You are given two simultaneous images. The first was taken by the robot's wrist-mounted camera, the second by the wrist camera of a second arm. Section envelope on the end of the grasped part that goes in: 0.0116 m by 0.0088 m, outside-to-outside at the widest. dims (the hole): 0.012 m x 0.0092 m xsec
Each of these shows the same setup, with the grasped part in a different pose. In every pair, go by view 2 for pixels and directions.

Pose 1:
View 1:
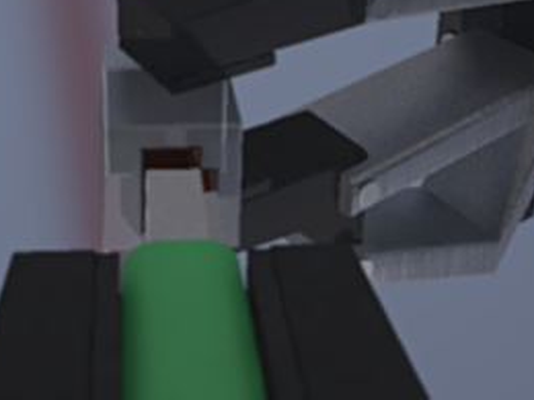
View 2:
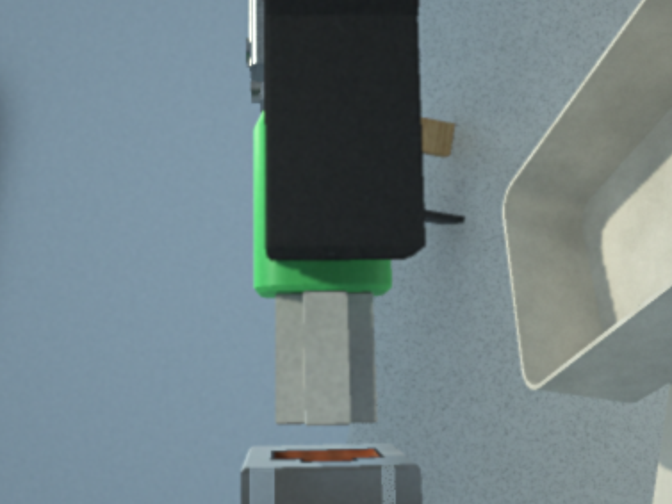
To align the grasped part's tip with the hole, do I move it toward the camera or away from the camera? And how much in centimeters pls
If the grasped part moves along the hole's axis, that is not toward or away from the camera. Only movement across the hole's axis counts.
0.00 cm
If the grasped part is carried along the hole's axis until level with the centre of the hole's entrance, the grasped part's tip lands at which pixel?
x=325, y=454

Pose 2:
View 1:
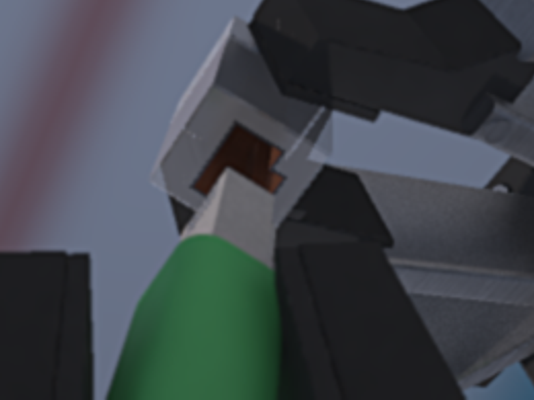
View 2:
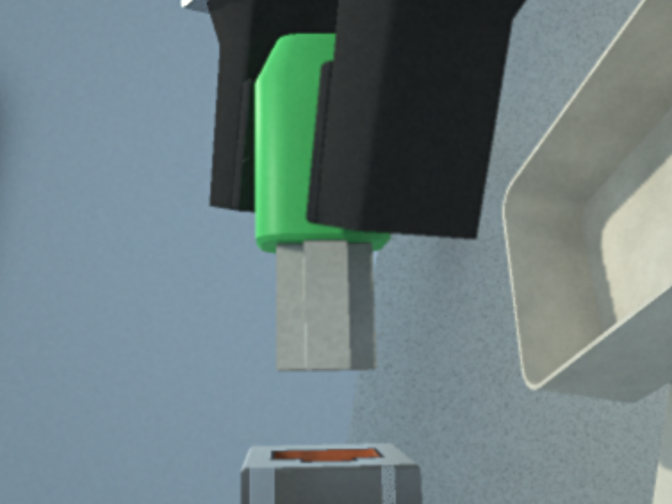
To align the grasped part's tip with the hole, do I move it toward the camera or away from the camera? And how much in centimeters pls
0.00 cm
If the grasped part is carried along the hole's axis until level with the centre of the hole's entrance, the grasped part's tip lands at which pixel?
x=326, y=454

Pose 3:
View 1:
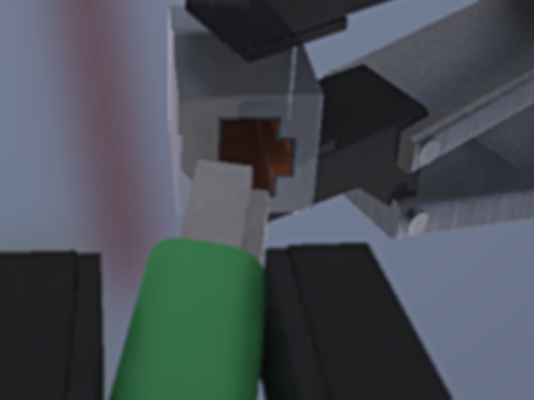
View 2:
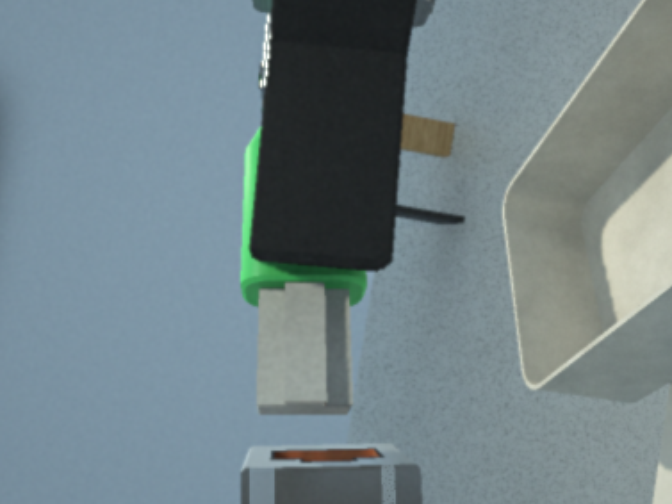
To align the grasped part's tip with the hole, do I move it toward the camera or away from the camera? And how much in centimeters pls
Toward, 0.35 cm
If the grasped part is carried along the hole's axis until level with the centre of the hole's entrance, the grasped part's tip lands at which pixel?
x=304, y=450

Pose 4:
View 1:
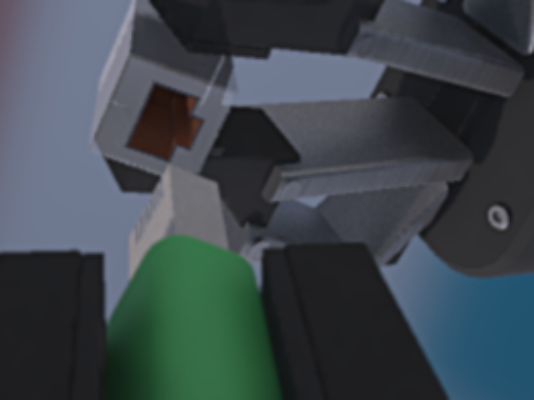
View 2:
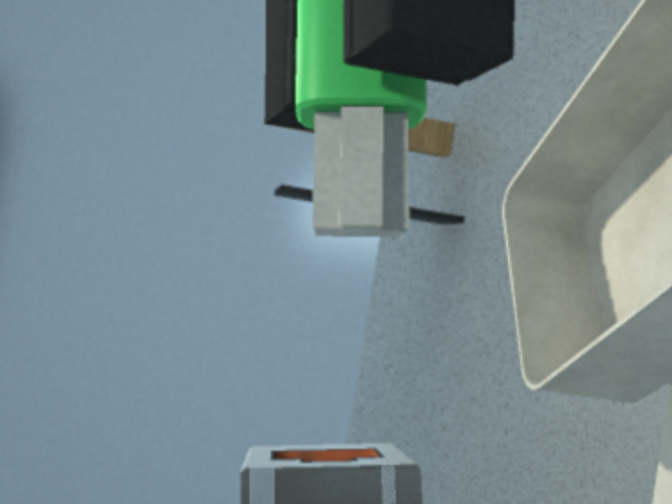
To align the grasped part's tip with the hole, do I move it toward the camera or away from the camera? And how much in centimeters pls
Toward, 0.05 cm
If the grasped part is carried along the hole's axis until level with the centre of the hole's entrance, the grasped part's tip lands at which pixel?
x=366, y=453
